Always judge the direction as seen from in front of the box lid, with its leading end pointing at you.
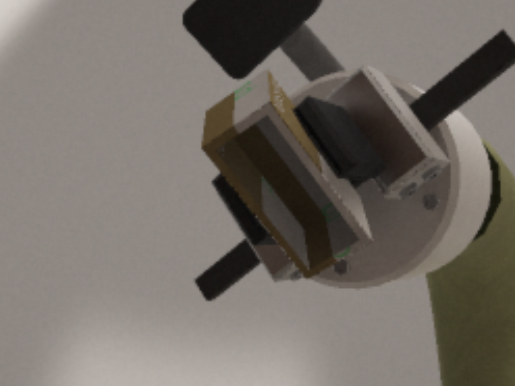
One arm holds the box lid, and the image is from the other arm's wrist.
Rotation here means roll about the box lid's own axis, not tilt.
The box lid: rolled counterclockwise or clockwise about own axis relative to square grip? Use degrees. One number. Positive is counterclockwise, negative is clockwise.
-9
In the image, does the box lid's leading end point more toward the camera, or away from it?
toward
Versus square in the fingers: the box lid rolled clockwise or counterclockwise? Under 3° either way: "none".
clockwise
